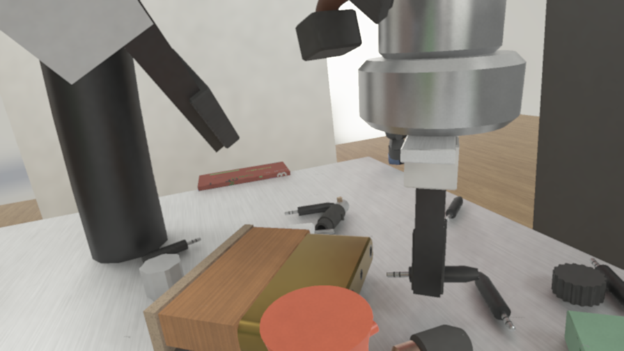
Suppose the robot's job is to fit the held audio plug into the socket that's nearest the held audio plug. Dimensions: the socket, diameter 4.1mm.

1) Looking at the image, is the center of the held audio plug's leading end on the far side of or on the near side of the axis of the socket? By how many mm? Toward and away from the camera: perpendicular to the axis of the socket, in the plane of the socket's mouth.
Hard to tell from this view: probably between 6.0 mm to the near side and 6.0 mm to the far side. A closer look or another angle would help.

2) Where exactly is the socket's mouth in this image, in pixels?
(361, 274)

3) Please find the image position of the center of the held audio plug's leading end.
(386, 274)

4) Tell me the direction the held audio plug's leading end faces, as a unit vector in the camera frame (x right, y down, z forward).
[-0.92, 0.10, 0.38]

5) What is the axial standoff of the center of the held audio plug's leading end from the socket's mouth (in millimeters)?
16.1 mm

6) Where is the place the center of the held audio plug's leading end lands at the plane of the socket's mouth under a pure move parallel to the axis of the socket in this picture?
(361, 272)
